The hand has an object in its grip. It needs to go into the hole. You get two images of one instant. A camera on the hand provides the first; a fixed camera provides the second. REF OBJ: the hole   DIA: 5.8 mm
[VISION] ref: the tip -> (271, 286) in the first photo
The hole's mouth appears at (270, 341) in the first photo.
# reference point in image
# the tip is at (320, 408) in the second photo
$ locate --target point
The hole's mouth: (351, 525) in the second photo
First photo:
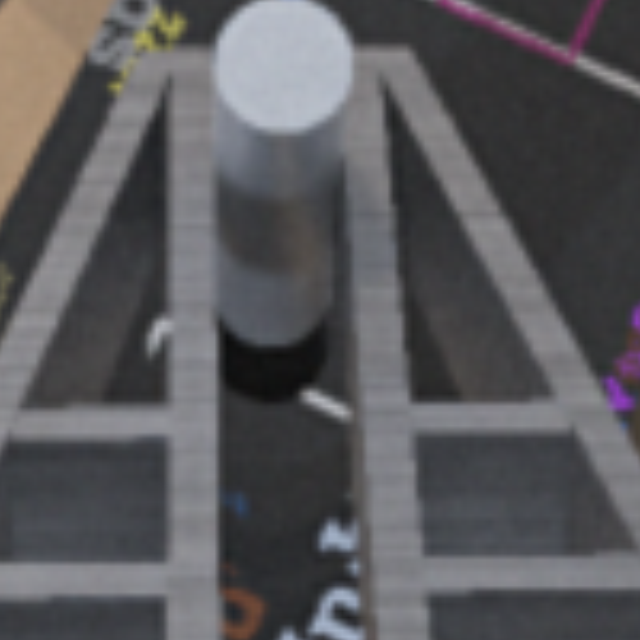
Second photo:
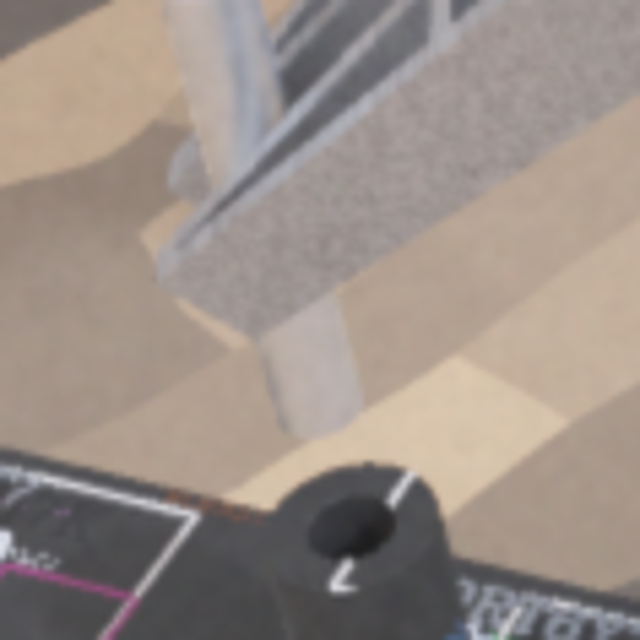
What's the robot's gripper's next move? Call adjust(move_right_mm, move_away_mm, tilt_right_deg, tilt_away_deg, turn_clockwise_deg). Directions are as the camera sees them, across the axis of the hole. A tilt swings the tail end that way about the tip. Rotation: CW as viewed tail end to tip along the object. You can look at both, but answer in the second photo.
adjust(0.0, 0.0, 0, 0, 0)
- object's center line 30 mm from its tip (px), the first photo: (281, 96)
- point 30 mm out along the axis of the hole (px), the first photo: (275, 168)
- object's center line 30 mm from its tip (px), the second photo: (218, 30)
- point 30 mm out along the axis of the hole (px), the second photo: (255, 173)
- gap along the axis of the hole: 10.6 mm
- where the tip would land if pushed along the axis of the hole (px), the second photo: (352, 526)
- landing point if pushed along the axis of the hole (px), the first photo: (269, 342)
